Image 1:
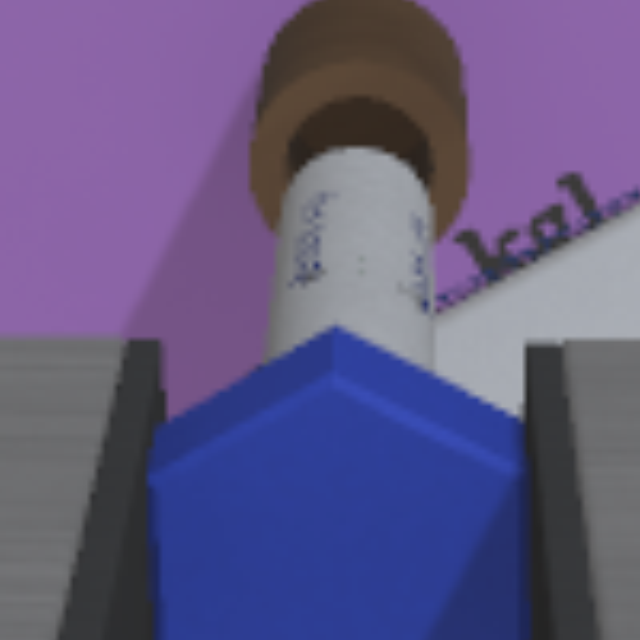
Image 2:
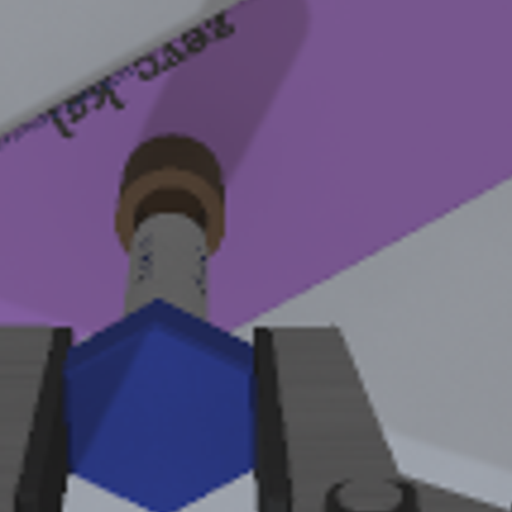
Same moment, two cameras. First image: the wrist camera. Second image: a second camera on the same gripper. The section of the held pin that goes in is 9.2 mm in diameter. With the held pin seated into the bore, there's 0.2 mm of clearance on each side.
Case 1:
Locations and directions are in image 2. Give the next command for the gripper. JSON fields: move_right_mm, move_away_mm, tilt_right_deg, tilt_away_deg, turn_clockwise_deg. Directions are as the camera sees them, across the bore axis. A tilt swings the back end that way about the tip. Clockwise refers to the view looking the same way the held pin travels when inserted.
{"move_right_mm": 0.0, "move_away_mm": -0.1, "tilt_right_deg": 0, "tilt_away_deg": 0, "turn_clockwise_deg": 0}
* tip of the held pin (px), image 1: (356, 220)
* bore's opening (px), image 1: (359, 168)
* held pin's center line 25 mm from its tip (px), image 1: (349, 361)
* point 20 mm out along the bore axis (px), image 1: (354, 268)
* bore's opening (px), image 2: (170, 222)
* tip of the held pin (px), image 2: (169, 248)
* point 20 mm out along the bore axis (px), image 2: (168, 269)
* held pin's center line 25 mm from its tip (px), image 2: (165, 317)
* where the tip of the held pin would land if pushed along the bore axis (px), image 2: (170, 223)
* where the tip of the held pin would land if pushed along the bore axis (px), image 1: (359, 166)
